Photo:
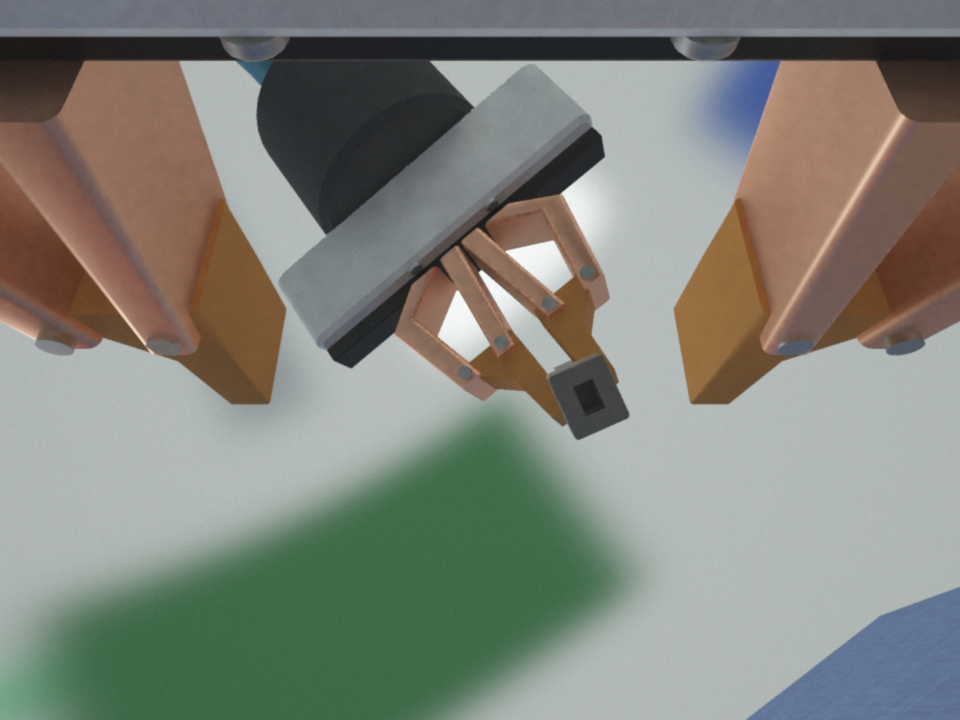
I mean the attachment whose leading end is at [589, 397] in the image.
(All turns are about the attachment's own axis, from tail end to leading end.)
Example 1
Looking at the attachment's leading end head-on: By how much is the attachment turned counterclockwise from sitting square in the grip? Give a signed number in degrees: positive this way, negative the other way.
-15

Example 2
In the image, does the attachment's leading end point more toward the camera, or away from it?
Toward
